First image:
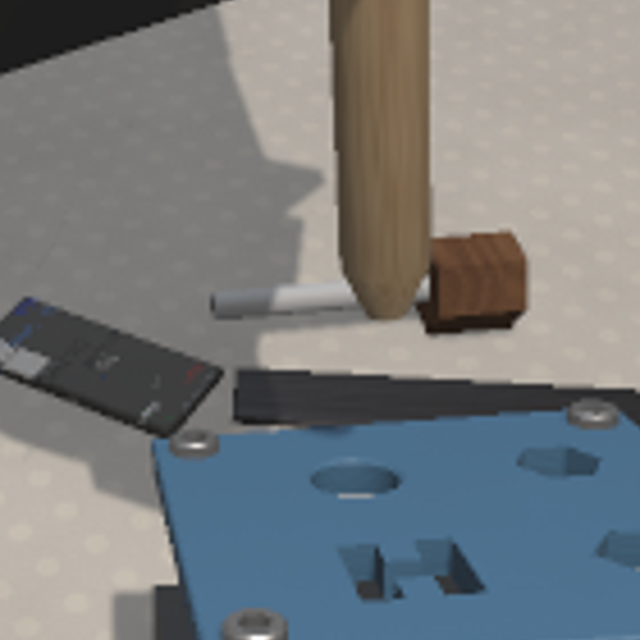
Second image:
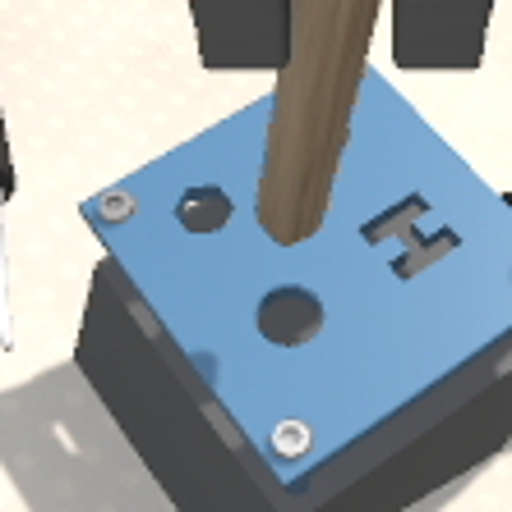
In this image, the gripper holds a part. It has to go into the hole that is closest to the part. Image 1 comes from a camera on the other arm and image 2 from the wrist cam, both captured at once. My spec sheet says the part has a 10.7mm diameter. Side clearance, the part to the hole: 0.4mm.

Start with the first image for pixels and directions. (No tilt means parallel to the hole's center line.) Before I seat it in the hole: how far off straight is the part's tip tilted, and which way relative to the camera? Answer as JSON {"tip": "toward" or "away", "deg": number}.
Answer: {"tip": "away", "deg": 8.1}
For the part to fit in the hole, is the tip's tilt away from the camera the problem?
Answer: Yes
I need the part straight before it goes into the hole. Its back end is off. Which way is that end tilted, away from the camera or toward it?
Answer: Toward the camera.
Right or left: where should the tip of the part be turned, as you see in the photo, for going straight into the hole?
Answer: left
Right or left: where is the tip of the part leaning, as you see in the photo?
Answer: right
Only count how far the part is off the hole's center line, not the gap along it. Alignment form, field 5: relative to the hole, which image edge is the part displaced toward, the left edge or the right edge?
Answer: Right edge
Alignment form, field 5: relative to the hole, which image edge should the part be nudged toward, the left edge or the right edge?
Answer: Left edge
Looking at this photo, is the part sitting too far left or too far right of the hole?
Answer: It's sitting too far right.
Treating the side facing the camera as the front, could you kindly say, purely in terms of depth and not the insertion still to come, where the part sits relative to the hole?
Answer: In front of it
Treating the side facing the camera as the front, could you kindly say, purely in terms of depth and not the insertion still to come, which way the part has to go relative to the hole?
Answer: Toward the back
